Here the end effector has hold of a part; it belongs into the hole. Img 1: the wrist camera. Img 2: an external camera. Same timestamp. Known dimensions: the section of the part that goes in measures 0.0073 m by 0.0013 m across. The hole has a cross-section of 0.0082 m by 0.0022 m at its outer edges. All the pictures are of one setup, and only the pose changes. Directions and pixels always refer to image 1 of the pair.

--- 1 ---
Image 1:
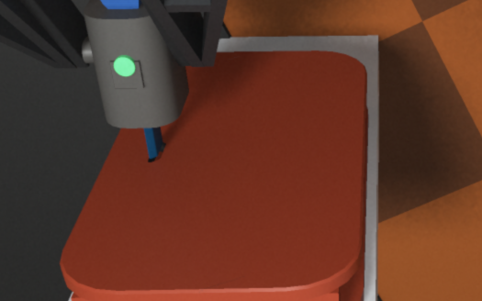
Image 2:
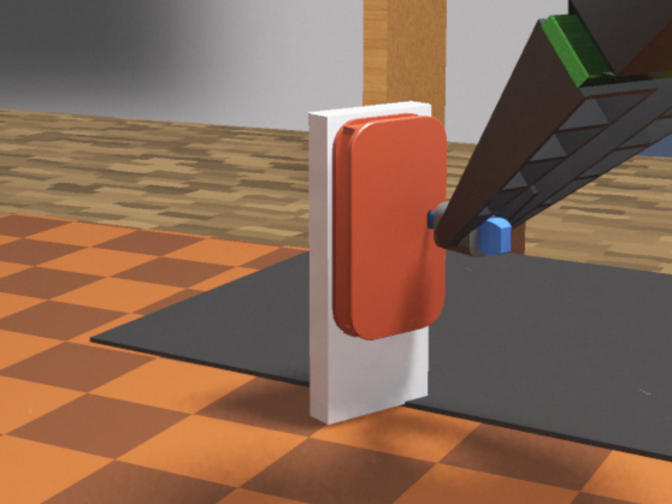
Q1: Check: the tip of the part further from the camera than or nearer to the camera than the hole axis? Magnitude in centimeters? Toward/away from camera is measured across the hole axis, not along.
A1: 0.00 cm
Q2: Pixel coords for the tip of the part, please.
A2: (156, 149)
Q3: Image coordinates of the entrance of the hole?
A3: (157, 151)
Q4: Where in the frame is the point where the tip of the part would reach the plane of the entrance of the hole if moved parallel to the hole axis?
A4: (157, 151)
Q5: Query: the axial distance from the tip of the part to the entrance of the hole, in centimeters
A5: 0.04

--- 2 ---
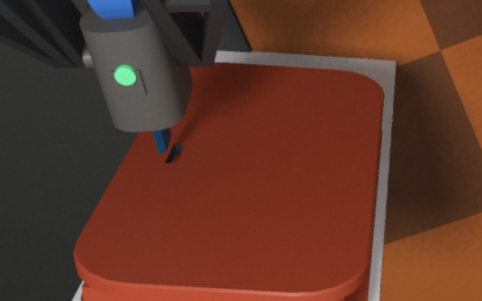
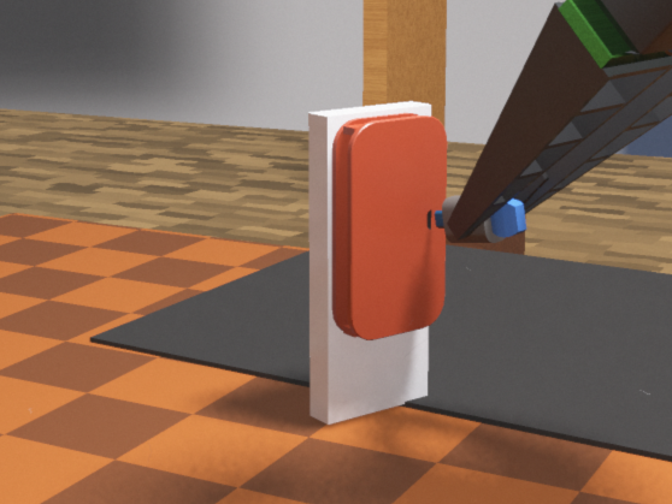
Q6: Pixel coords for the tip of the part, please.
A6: (166, 142)
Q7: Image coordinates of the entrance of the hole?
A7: (175, 153)
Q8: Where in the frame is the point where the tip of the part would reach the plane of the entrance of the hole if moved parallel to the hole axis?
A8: (166, 153)
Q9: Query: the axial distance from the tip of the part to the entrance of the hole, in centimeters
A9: 0.23

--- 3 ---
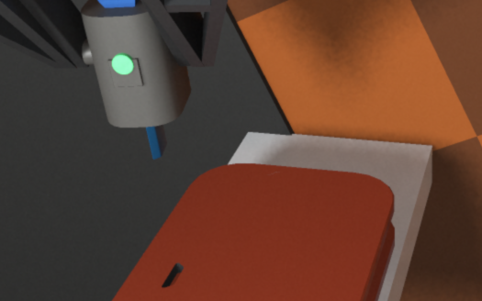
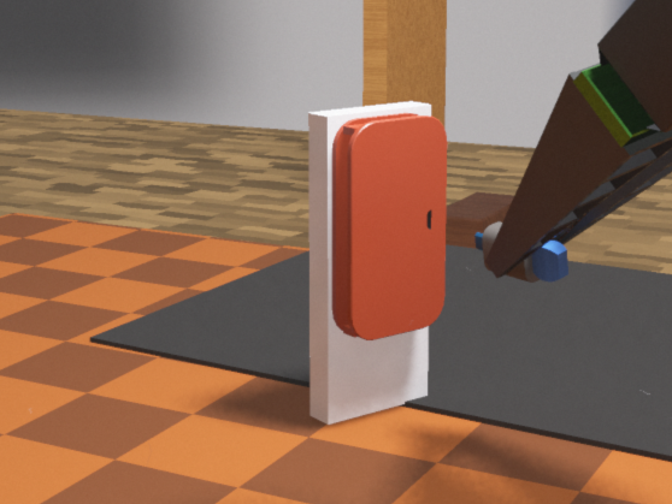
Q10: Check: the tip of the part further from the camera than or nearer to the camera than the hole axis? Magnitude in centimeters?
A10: 0.31 cm further
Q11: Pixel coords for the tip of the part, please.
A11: (161, 150)
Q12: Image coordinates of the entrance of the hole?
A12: (173, 275)
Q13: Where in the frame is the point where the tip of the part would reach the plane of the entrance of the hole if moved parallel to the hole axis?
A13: (181, 264)
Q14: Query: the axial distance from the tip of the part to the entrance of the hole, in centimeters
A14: 2.73

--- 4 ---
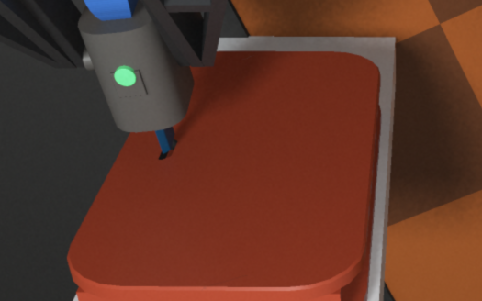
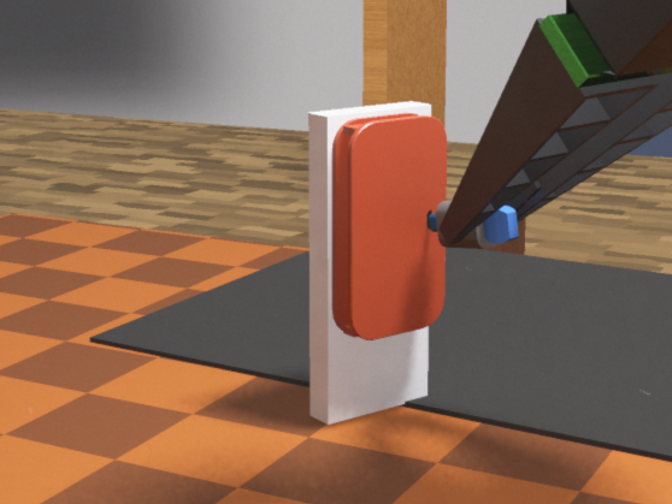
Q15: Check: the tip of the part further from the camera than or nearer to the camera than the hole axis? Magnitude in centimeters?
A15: 0.12 cm further
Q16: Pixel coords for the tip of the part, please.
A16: (169, 142)
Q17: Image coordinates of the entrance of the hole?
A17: (168, 148)
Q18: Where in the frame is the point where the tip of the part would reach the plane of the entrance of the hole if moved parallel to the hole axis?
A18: (170, 145)
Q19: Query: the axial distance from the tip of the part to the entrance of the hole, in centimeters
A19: 0.07
